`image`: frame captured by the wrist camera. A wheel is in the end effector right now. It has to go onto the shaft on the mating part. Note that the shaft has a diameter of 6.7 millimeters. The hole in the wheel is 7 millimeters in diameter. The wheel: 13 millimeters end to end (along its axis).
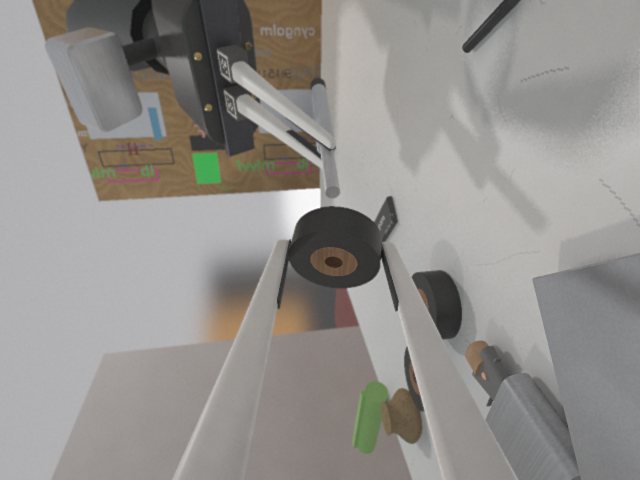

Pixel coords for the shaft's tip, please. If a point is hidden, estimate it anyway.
[332, 192]
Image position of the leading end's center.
[337, 236]
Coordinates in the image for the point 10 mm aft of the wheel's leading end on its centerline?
[334, 255]
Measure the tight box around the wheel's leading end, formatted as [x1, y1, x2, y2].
[294, 204, 381, 263]
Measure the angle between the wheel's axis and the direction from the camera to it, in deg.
49°
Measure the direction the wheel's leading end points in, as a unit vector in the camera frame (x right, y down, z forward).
[0.15, -0.75, 0.64]
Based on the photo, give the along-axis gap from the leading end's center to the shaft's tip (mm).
23.7 mm
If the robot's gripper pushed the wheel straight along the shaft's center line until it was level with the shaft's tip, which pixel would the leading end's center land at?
[332, 200]
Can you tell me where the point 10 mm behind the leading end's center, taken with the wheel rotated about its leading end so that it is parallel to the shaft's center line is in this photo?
[340, 254]
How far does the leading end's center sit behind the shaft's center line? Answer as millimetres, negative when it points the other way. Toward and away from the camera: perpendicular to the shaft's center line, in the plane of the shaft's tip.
+4.5
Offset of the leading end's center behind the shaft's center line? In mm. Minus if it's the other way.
+4.5
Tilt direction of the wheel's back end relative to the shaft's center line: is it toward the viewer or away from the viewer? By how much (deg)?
away, 4°
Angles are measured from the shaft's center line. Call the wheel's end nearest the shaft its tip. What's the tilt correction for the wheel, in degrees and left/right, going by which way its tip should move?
12° left
